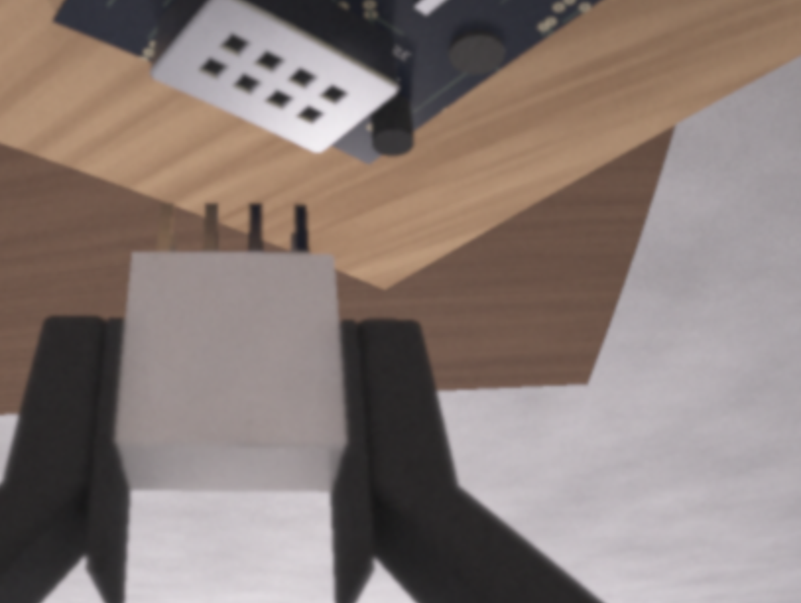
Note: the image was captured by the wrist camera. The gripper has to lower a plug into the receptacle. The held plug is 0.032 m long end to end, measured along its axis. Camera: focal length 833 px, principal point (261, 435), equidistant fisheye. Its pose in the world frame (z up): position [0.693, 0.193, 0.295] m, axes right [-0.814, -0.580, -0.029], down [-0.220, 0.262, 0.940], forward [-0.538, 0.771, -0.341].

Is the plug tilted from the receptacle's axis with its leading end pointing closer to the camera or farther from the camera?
Farther

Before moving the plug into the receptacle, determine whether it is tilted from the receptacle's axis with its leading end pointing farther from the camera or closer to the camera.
Farther

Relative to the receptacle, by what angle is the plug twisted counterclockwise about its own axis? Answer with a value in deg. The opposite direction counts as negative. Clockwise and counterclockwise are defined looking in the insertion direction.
+32.3

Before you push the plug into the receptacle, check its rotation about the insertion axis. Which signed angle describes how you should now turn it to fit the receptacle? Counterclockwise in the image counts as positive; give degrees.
-32.3°

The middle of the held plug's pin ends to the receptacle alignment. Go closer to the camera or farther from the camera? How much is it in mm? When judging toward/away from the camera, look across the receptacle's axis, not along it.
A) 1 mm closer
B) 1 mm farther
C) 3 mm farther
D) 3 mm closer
D

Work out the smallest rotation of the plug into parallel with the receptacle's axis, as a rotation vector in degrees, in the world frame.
[-7, -2, 0]

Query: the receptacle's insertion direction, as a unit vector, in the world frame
[0.00, 0.00, -1.00]

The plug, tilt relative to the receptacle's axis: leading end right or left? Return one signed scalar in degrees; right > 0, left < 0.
-1.9

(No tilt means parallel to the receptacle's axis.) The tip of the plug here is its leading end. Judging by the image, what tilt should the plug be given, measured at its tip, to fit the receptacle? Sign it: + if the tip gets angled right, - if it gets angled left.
1.9°

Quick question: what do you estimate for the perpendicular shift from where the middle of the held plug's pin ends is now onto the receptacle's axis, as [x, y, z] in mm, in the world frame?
[-2.0, -4.8, 0.0]

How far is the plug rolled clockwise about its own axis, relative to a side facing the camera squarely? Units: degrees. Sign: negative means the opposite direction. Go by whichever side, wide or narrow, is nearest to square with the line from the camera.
0.0

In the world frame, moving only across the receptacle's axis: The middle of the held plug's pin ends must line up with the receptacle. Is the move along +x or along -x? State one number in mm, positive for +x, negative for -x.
-2
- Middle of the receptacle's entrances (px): (274, 81)
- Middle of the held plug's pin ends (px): (233, 221)
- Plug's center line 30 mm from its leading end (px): (230, 454)
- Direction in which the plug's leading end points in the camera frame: [-0.01, -0.89, 0.45]
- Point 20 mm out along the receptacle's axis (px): (271, 205)

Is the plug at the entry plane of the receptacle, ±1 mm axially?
No
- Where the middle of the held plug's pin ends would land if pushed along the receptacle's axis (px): (240, 95)
